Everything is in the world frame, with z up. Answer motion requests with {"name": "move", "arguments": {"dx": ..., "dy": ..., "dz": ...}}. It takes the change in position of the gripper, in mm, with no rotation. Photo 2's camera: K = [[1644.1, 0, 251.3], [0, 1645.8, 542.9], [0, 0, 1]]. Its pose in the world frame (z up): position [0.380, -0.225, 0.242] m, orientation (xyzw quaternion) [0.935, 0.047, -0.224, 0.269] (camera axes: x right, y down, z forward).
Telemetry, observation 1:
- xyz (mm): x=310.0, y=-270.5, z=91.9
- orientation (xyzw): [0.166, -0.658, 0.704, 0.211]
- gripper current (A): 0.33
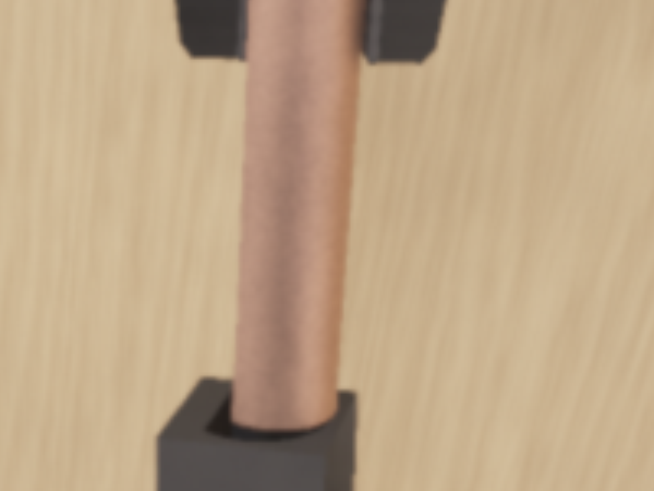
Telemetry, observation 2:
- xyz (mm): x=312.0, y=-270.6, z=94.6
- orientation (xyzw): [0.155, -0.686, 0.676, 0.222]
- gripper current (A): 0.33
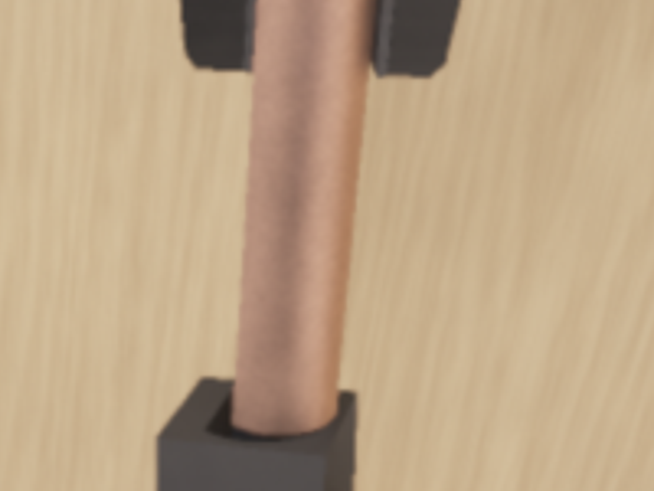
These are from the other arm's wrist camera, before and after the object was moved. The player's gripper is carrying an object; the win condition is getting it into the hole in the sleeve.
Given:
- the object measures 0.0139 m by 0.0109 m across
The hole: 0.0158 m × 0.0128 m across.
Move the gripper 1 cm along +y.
{"name": "move", "arguments": {"dx": 0.0, "dy": 10.0, "dz": 0.0}}
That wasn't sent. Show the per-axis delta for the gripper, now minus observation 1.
x=2.0, y=-0.1, z=2.7
